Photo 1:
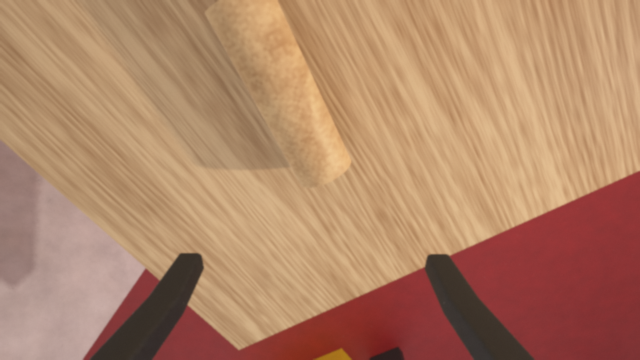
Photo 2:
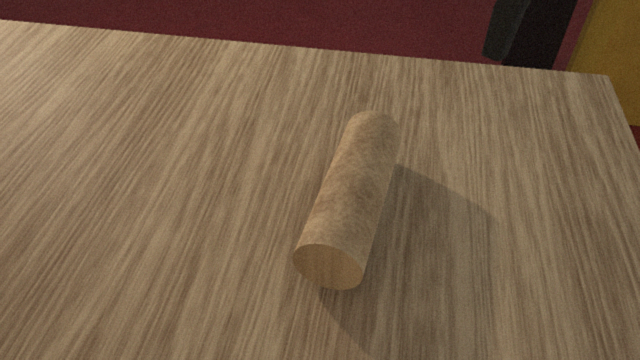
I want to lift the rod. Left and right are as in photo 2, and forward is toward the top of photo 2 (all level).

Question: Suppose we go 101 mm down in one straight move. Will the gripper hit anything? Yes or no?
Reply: Yes
